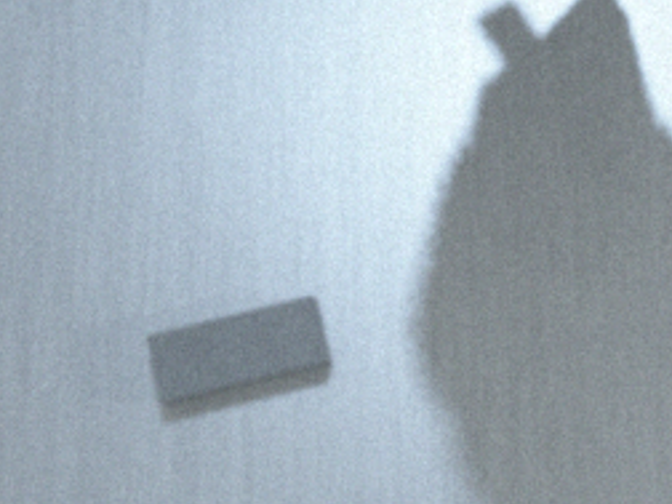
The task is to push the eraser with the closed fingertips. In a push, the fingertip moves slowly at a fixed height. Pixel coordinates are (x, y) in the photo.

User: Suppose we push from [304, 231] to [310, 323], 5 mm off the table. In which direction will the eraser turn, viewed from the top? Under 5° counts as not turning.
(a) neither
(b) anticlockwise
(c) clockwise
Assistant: c
